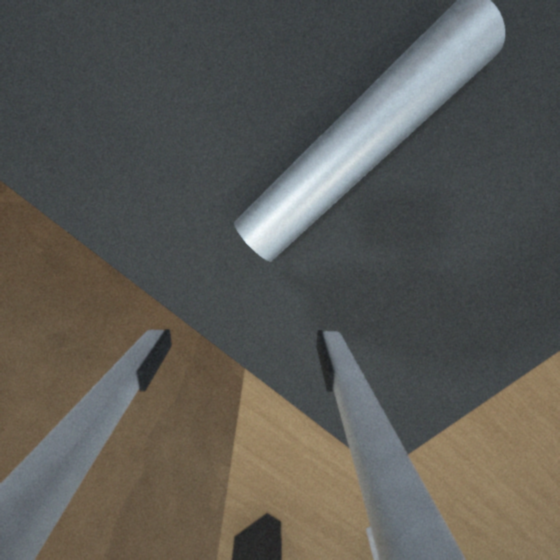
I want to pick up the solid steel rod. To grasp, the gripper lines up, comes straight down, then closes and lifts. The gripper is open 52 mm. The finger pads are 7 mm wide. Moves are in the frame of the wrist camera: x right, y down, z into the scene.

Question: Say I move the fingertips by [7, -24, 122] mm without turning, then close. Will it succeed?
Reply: No.

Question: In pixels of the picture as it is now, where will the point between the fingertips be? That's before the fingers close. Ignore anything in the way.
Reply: [272, 275]

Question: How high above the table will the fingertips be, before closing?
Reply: 24 mm

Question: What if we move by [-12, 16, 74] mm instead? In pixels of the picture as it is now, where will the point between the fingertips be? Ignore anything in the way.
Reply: [238, 339]

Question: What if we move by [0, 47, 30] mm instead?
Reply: [252, 427]

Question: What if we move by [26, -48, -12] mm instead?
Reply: [320, 193]

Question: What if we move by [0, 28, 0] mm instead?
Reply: [244, 416]

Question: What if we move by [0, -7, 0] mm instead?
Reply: [244, 317]

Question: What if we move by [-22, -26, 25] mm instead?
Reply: [200, 268]

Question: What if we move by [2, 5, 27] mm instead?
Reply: [255, 337]
